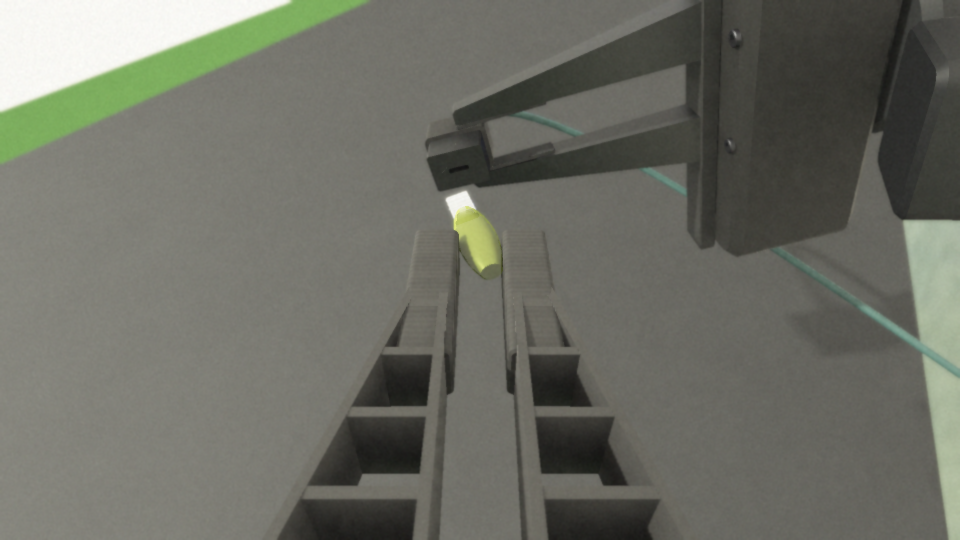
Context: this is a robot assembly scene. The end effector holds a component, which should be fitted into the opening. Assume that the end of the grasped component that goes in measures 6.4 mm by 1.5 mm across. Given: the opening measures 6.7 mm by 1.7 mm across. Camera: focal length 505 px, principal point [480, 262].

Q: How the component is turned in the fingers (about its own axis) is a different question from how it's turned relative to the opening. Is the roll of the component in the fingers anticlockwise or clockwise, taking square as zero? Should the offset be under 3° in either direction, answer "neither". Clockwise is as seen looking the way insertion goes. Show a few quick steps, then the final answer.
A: Across its tip, its midline runs from [446, 200] to [467, 192]
Square in the fingers, that would run from [445, 197] to [468, 195]
So it's rolled about 16° anticlockwise
So: anticlockwise
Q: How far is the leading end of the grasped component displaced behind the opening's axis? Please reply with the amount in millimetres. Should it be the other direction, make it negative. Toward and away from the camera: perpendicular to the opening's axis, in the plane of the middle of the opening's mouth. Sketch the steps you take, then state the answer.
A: Tip at [456, 196], opening at [458, 169]
Gap along the axis ≈ 25.9 mm
Pushed straight in, it lands at [459, 153]
Its miss has a component of 15.8 px toward the viewer
Scale that way ≈ 2.82 px/mm
Offset = 15.8 / 2.82 = 5.6 mm
So: -5.6
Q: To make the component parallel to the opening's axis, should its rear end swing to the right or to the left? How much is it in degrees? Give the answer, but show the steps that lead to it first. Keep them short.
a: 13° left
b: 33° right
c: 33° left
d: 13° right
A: Tip at [456, 196]
30 mm back along its center line: [483, 254]
If it were straight, that would be at [452, 265]
The difference has a component of 30.7 px to the right
At about 4.36 px/mm, that's 30.7 / 4.36 = 7.0 mm
Its rear end leans asin(7.0 / 30) = 13° that way, so its tip points to the left
So: a
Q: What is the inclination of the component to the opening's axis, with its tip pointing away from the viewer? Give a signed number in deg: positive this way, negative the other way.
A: 6
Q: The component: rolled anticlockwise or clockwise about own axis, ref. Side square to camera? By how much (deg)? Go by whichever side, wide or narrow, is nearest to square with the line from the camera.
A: 5° clockwise
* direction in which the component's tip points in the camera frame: [-0.24, -0.55, 0.80]
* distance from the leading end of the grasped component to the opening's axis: 5.6 mm
